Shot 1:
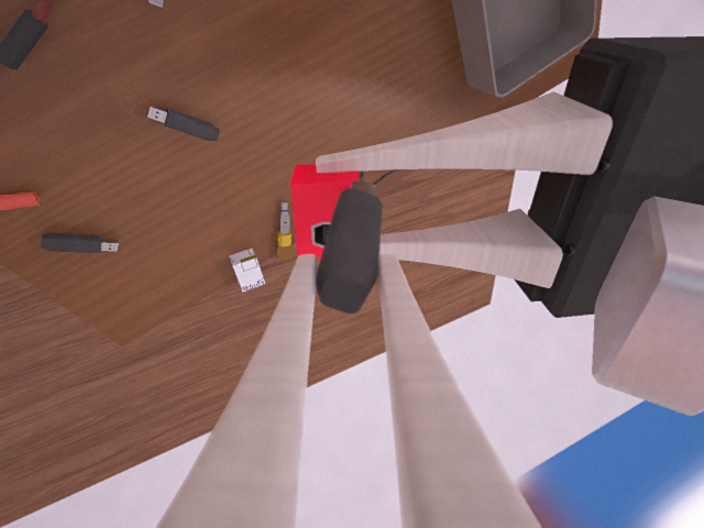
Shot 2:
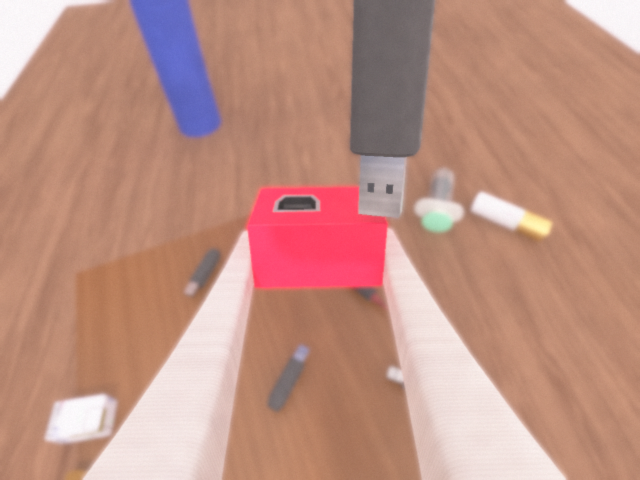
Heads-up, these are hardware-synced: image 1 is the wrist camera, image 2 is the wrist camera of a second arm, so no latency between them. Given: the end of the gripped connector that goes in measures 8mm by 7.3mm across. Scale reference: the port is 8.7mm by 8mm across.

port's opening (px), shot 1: (326, 235)
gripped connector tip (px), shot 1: (360, 192)
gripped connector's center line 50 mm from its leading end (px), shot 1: (343, 292)
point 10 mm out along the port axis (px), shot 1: (324, 251)
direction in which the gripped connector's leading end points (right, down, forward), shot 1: [0.09, -0.58, 0.81]
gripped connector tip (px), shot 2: (381, 211)
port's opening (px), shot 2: (297, 203)
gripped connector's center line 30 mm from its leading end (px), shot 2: (392, 43)
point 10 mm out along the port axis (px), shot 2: (295, 161)
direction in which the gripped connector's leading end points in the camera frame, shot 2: [0.01, 0.92, 0.39]
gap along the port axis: 0.28 cm
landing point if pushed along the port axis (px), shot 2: (380, 223)
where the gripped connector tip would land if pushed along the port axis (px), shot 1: (360, 188)

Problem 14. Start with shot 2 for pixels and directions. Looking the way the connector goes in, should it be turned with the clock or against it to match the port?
Against it

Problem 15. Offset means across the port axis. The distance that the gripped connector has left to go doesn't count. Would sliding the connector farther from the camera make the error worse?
No

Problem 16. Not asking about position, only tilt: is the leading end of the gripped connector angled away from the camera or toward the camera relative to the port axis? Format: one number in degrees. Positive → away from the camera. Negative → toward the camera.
-6

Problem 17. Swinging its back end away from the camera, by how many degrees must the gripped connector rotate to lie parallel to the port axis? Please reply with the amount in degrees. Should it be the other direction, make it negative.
-6

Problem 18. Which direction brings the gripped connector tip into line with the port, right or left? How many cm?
left, 1.83 cm

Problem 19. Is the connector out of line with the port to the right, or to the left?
right

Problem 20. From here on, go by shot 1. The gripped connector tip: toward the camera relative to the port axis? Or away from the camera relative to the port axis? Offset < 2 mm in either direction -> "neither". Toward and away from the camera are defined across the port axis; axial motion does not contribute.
toward

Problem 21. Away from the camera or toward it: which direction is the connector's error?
Toward the camera.

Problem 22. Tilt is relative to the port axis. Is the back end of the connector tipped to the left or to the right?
left
